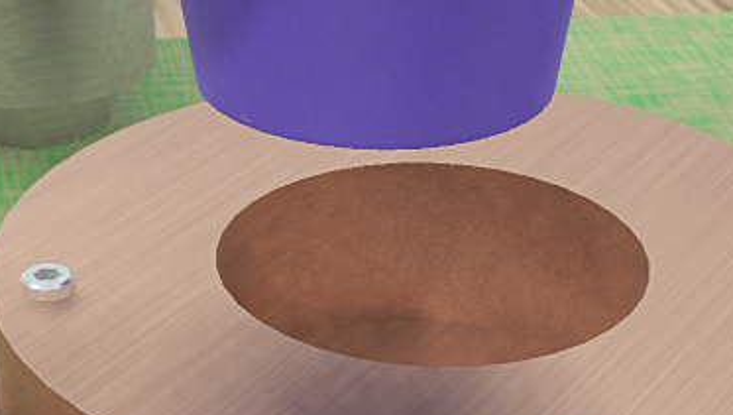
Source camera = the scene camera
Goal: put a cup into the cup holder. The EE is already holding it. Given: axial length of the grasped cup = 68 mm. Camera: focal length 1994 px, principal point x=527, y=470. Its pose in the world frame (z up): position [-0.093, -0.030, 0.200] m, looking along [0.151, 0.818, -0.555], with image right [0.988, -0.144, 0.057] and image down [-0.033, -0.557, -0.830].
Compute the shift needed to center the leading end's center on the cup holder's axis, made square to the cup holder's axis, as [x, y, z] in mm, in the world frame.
[8.2, -2.5, 0.0]

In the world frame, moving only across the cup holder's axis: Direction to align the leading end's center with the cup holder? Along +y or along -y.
-y

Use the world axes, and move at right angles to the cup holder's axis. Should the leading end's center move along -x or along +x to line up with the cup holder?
+x

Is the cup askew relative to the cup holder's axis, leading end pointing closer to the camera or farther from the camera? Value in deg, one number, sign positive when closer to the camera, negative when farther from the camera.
1

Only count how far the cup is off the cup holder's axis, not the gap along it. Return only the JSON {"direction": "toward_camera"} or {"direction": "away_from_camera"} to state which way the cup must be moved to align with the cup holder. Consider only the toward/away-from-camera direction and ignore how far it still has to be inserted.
{"direction": "toward_camera"}

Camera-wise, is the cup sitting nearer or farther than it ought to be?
farther

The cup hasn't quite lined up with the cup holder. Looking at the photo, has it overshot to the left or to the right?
It has overshot to the left.

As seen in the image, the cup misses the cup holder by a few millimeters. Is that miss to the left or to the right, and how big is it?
To the left, 8 mm

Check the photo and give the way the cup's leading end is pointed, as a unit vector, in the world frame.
[0.00, -0.02, -1.00]

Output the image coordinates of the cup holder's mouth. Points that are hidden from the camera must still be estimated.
x=434, y=255

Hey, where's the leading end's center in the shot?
x=376, y=77

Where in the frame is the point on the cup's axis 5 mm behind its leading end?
x=377, y=41

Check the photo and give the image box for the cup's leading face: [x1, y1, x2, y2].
[197, 14, 554, 149]

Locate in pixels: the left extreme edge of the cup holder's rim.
x=216, y=248

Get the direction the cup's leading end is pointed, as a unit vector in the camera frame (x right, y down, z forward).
[-0.05, 0.84, 0.54]

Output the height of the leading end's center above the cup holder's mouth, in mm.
25 mm

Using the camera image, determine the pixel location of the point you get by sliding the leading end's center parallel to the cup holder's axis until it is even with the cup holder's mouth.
x=374, y=248
